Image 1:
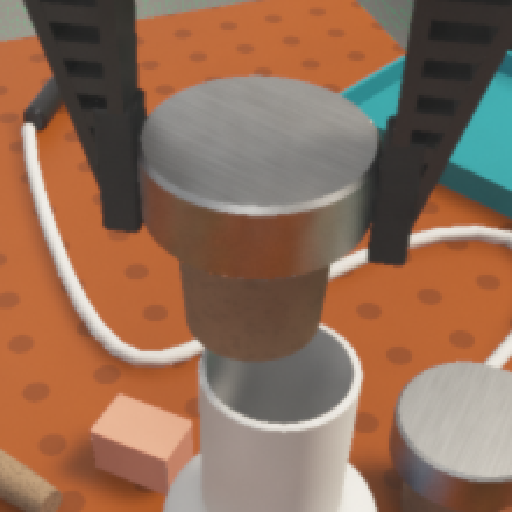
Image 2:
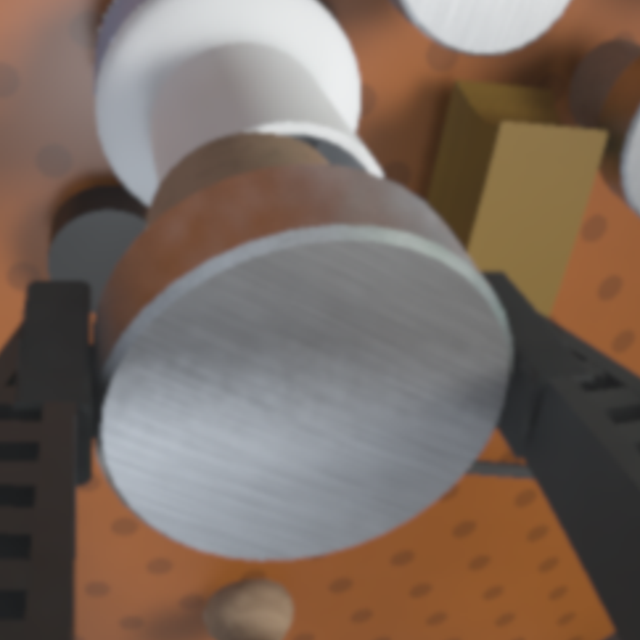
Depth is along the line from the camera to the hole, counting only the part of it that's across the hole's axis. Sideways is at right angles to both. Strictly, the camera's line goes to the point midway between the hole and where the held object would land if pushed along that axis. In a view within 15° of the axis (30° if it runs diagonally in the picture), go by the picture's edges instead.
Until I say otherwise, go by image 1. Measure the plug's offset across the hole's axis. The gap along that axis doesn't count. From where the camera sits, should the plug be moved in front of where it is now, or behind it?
in front

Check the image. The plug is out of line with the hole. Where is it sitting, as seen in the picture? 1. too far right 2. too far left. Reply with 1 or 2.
2
